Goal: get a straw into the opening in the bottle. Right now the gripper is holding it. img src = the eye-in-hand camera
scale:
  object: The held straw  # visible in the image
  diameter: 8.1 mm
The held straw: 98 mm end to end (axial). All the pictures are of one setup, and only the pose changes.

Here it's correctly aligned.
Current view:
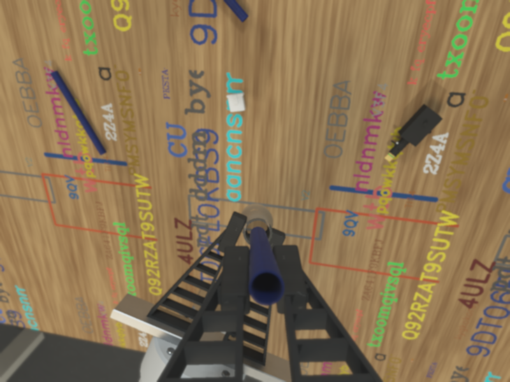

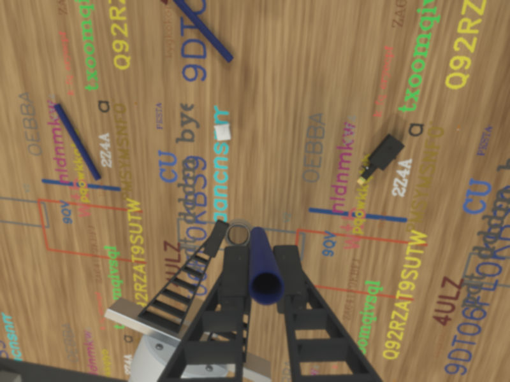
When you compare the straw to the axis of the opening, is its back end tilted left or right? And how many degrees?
Left, 1.7°

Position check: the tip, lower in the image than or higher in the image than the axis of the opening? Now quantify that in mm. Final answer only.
Higher, 0.9 mm

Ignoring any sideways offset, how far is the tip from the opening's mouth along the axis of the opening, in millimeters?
Can't tell exactly from nearly end-on: probably 30 to 52 mm. A look from the side would help.

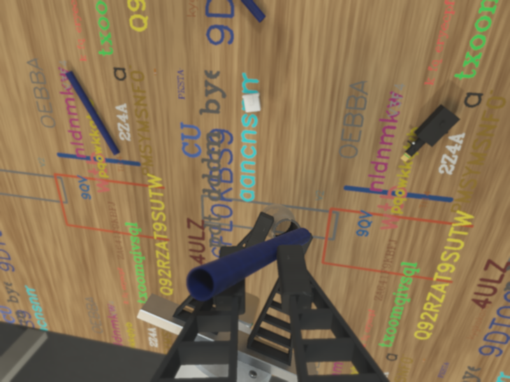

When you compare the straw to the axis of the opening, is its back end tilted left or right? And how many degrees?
Left, 22.3°

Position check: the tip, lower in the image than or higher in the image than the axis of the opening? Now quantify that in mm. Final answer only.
Higher, 0.1 mm

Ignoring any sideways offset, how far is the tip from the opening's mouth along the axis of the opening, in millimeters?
Can't tell exactly from nearly end-on: probably 6 to 25 mm. A look from the side would help.

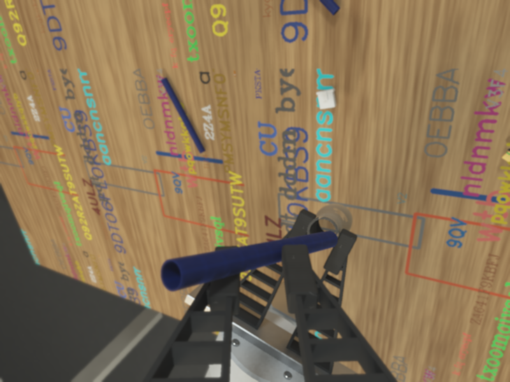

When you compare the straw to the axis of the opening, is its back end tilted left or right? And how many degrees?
Left, 18.4°

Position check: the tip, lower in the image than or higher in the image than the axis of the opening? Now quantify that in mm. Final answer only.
Lower, 2.6 mm

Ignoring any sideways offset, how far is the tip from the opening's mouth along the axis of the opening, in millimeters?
Can't tell exactly from nearly end-on: probably 1 to 20 mm. A look from the side would help.

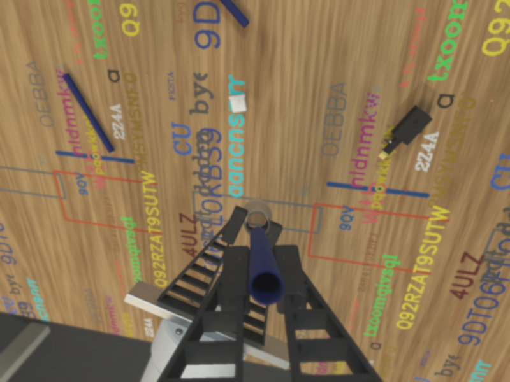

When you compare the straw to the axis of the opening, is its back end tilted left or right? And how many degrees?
Right, 0.4°

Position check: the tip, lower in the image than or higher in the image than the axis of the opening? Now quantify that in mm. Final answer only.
Lower, 2.1 mm

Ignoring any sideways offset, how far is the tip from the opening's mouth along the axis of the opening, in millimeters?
Can't tell exactly from nearly end-on: probably 22 to 44 mm. A look from the side would help.

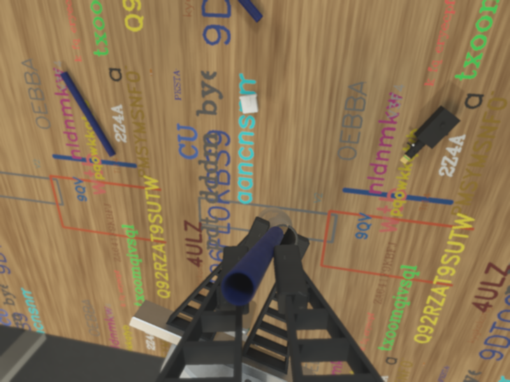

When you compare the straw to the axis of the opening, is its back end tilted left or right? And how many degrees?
Left, 8.9°

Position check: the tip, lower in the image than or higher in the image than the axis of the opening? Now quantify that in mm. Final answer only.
Higher, 2.8 mm

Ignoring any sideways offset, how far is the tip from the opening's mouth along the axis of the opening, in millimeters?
Can't tell exactly from nearly end-on: probably 0 to 16 mm. A look from the side would help.

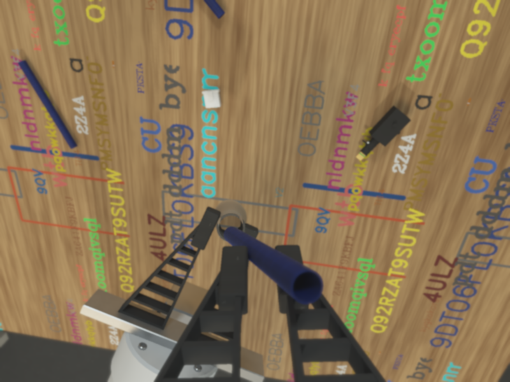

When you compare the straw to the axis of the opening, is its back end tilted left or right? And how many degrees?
Right, 9.3°

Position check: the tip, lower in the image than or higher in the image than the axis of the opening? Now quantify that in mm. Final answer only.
Lower, 2.2 mm

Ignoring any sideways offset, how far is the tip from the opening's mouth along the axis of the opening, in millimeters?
Can't tell exactly from nearly end-on: probably 6 to 26 mm. A look from the side would help.

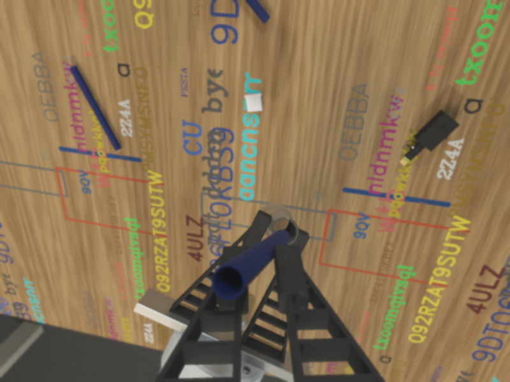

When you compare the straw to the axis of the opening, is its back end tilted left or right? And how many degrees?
Left, 12.3°

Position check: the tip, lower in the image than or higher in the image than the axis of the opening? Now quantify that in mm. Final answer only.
Lower, 1.5 mm

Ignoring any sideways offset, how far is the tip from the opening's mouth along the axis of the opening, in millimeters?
Can't tell exactly from nearly end-on: probably 5 to 26 mm. A look from the side would help.
